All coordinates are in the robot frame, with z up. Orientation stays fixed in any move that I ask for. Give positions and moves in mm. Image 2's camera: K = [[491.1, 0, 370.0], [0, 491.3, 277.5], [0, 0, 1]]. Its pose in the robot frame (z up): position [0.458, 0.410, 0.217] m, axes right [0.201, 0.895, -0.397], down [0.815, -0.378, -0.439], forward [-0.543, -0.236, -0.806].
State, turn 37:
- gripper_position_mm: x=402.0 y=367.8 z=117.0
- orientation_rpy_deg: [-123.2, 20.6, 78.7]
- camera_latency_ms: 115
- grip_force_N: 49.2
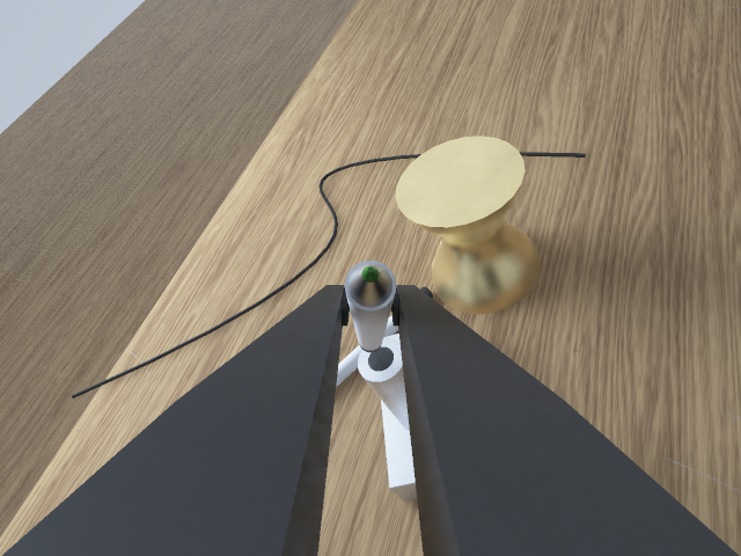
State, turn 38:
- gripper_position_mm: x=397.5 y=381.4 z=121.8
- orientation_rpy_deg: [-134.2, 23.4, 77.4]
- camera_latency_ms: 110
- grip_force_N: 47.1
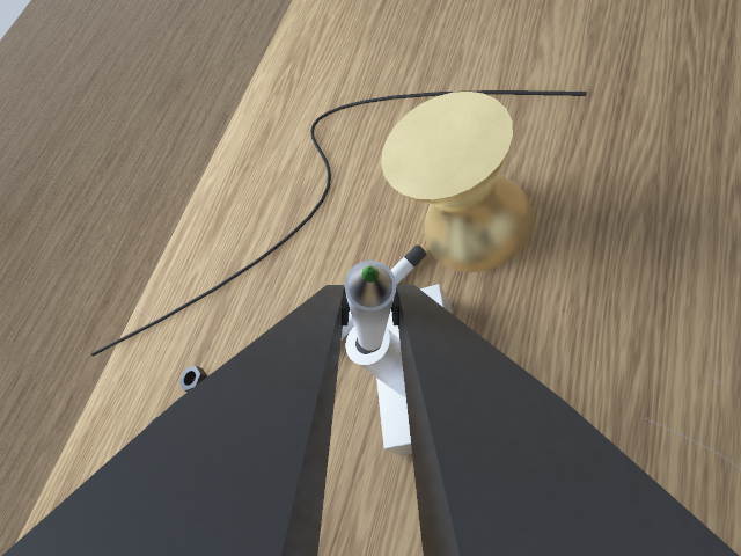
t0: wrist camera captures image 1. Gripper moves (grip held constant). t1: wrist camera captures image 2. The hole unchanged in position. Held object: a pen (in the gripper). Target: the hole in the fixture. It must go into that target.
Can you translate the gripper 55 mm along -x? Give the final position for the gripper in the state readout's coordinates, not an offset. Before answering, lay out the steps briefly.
Now at x=397.5 y=381.4 z=121.8
Move by x=-55.0 y=0.0 z=0.0
x: 397.5 - 55.0 = 342.5
y: 381.4 + 0.0 = 381.4
z: 121.8 + 0.0 = 121.8
So: x=342.5 y=381.4 z=121.8
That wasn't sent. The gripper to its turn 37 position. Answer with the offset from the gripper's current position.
x=4.5 y=-13.6 z=-4.8
